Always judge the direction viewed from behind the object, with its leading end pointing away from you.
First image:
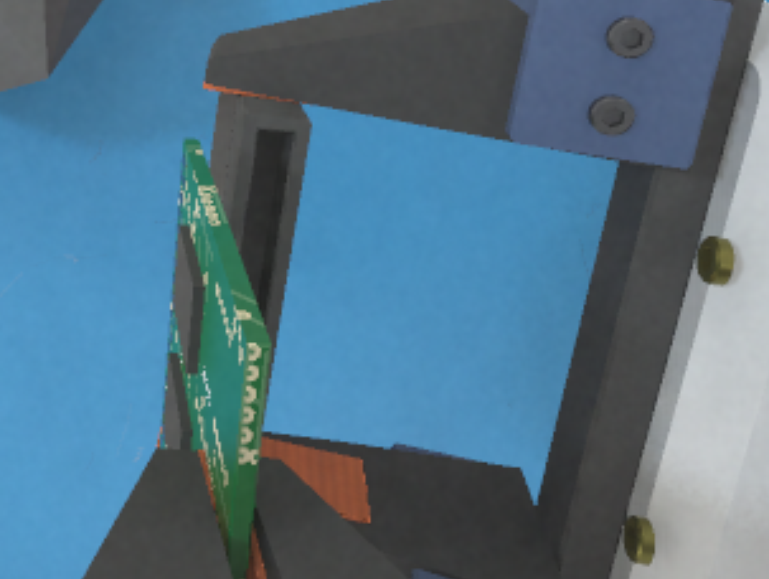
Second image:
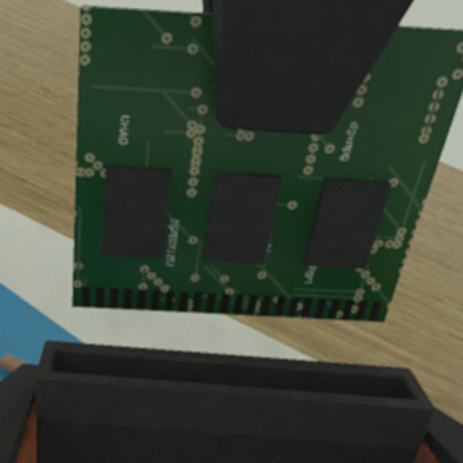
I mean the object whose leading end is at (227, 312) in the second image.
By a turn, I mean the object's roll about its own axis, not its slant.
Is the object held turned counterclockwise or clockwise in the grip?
Counterclockwise
